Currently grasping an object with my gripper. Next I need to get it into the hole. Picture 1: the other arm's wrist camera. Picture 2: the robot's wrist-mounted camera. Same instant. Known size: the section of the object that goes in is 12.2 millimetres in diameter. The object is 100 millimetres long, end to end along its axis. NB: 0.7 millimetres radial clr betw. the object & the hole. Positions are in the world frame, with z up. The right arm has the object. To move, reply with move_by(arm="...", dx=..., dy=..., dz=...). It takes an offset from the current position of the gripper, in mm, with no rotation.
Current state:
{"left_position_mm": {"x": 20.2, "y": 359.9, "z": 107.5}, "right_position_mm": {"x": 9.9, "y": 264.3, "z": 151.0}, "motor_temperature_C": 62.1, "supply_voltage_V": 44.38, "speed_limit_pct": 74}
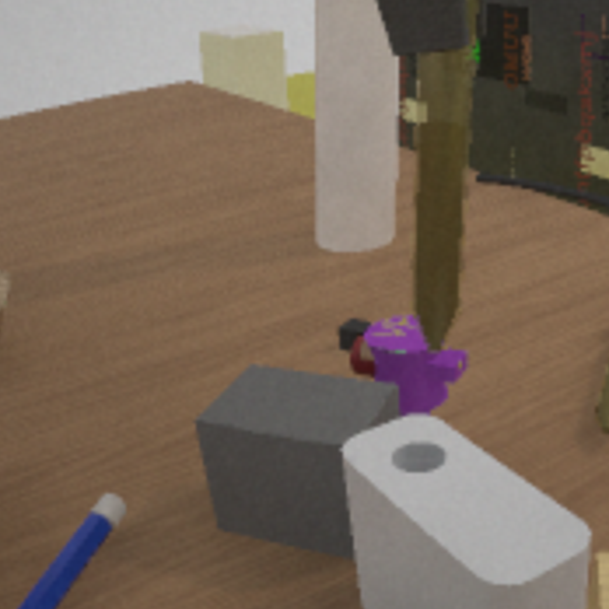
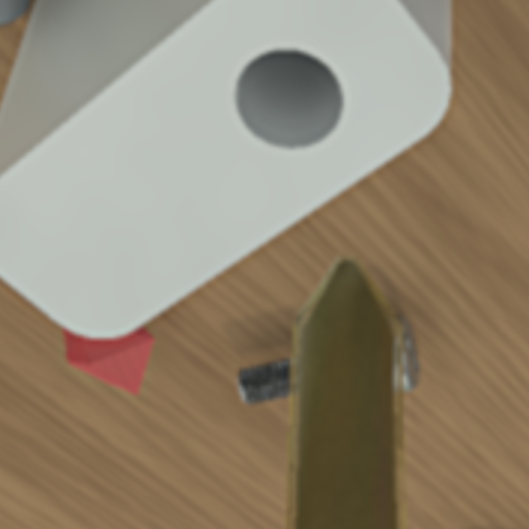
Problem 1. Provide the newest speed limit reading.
74%
